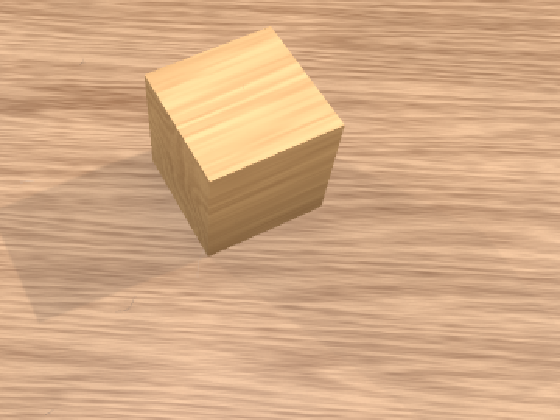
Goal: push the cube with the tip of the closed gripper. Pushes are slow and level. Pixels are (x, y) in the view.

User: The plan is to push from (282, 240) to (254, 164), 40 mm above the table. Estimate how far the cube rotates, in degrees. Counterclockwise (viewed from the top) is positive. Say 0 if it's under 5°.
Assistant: 0
